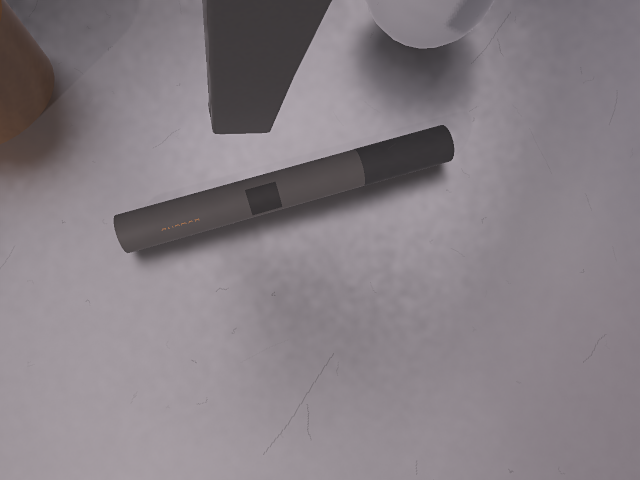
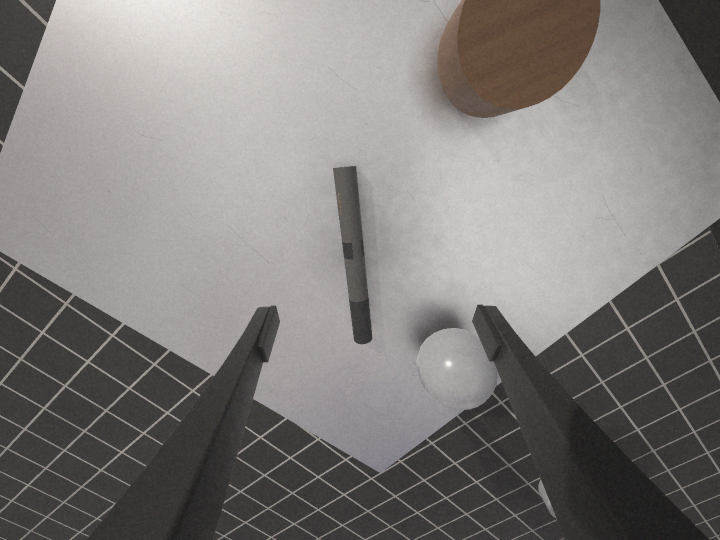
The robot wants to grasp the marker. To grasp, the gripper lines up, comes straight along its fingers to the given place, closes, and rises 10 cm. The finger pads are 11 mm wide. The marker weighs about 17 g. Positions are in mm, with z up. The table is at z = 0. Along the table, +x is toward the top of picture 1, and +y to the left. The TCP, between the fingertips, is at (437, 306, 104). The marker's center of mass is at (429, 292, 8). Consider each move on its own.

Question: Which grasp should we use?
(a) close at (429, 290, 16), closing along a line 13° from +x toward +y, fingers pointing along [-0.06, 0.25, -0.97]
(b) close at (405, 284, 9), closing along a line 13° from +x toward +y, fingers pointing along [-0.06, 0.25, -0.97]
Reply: (b)

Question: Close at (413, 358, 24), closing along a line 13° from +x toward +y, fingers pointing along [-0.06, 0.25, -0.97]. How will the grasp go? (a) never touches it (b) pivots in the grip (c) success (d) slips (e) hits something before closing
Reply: a

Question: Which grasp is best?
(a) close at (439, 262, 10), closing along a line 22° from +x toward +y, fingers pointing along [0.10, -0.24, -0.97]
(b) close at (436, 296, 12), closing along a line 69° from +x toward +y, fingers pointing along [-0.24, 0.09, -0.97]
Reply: (a)

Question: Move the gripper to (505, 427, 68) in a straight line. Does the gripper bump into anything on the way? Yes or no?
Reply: No

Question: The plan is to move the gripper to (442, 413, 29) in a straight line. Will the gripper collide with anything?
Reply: Yes

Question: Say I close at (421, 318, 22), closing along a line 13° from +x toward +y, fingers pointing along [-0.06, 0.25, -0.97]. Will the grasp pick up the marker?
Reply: No.

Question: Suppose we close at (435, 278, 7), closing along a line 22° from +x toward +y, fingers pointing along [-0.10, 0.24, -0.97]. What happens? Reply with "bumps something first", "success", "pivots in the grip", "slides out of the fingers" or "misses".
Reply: success

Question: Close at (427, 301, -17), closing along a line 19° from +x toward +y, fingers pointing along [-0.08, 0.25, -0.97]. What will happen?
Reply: A finger hits the table on the way in.

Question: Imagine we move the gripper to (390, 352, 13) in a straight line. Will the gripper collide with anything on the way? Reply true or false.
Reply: false

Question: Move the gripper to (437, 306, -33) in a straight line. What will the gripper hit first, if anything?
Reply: The table
